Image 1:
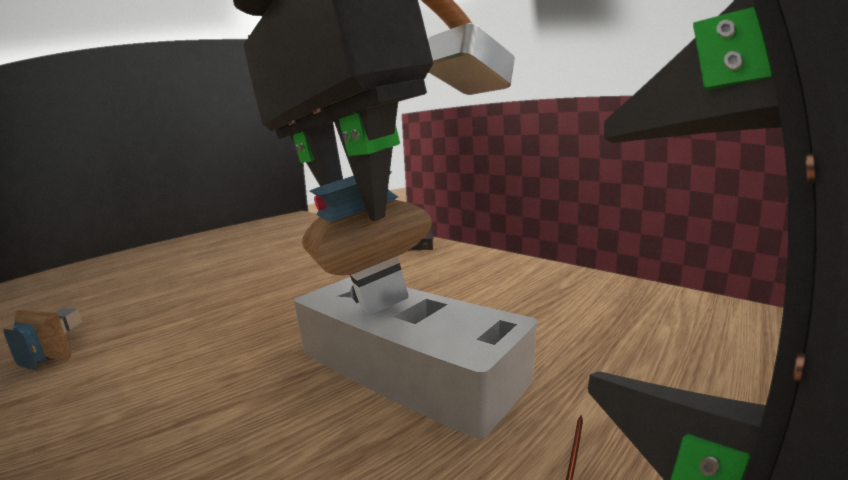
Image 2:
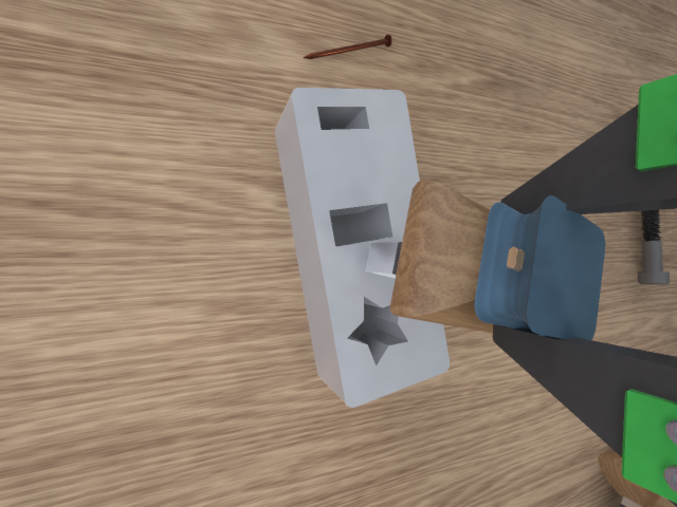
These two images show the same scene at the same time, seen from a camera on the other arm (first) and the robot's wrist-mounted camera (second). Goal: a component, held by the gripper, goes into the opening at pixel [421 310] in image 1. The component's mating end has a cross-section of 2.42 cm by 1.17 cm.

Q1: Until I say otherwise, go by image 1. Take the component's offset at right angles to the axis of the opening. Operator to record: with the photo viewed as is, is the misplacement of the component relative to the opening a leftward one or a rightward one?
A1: Leftward
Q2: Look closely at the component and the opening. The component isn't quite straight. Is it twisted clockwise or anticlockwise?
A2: clockwise
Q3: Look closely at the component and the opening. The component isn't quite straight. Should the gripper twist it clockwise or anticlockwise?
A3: anticlockwise
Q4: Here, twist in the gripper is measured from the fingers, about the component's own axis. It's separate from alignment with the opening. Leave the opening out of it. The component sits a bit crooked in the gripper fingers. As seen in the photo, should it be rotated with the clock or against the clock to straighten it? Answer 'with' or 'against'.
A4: against
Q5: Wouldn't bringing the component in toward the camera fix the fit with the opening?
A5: Yes
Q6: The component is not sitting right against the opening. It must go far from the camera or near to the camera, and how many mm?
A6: Near to the camera, by 6.8 mm.
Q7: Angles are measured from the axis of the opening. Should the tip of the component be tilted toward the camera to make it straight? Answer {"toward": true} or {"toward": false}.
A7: {"toward": true}
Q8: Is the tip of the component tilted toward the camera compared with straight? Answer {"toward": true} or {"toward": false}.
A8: {"toward": false}
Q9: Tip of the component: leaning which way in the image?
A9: Right
